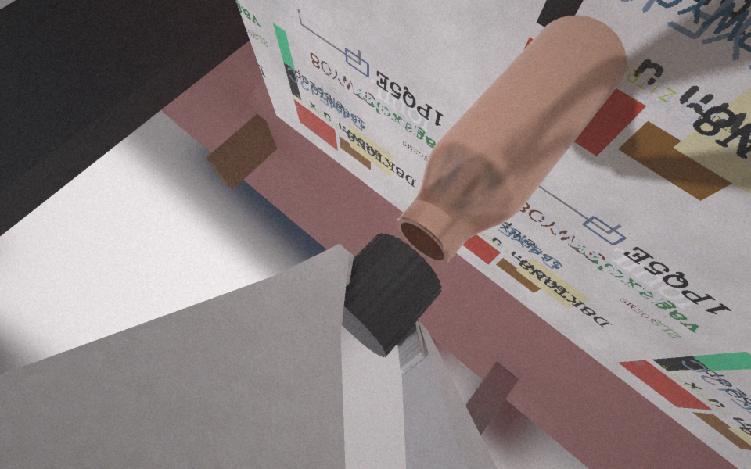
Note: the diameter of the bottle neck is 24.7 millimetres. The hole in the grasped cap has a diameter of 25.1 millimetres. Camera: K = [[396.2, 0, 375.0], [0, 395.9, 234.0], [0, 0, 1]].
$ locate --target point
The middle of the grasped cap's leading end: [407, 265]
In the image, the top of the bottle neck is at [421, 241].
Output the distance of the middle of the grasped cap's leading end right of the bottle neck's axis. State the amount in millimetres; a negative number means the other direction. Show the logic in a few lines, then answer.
Leading end at [407, 265], bottle neck at [421, 241]
Gap along the axis ≈ 11.0 mm
Pushed straight on, it lands at [425, 243]
Its miss has a component of 4.2 px right
Scale that way ≈ 2.72 px/mm
Offset = 4.2 / 2.72 = 1.5 mm
Answer: 1.5
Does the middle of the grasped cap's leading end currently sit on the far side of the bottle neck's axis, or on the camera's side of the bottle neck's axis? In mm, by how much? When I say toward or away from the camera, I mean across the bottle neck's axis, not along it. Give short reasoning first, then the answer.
Leading end at [407, 265], bottle neck at [421, 241]
Gap along the axis ≈ 11.0 mm
Pushed straight on, it lands at [425, 243]
Its miss has a component of 1.1 px towards the camera
Scale that way ≈ 0.91 px/mm
Offset = 1.1 / 0.91 = 1.2 mm
Answer: Camera's side, 1.2 mm
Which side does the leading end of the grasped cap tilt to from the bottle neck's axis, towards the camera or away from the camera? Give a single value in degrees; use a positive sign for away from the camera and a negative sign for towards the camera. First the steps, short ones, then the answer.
If it were straight, the grasped cap would be seen about 74° from end-on
It's seen about 69° from end-on
Its tail end leans 74 - 69 = 5° towards the camera, so its leading end points away from the camera
Answer: 5
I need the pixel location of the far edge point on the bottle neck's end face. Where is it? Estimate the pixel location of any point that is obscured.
[415, 249]
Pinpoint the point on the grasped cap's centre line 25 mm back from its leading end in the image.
[359, 315]
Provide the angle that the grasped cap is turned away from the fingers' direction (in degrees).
59°
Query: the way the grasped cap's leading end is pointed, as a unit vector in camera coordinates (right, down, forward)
[0.67, -0.65, 0.36]
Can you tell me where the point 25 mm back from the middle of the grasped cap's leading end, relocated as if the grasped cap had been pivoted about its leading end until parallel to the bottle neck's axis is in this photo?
[361, 318]
